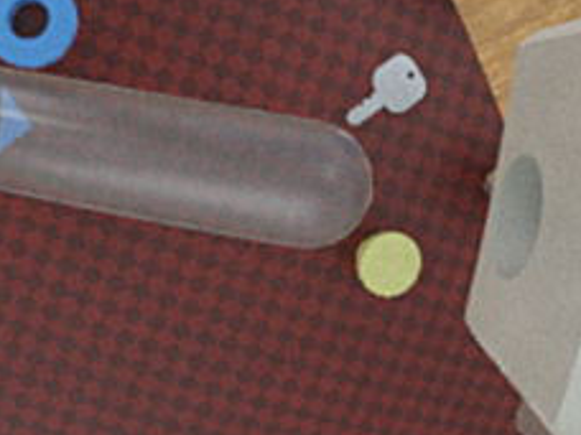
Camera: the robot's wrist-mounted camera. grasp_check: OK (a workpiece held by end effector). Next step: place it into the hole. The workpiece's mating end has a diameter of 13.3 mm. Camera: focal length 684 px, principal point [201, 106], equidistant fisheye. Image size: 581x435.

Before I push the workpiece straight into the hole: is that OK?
Yes. It's lined up and straight, so push it straight in.
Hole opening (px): [515, 216]
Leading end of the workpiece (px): [369, 194]
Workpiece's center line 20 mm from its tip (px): [180, 161]
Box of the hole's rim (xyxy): [492, 153, 542, 280]
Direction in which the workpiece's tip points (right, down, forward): [0.98, 0.17, -0.09]
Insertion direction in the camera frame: [0.98, 0.17, -0.10]
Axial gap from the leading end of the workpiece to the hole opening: 17 mm
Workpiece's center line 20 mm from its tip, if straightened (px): [180, 162]
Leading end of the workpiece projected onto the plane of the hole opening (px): [515, 217]
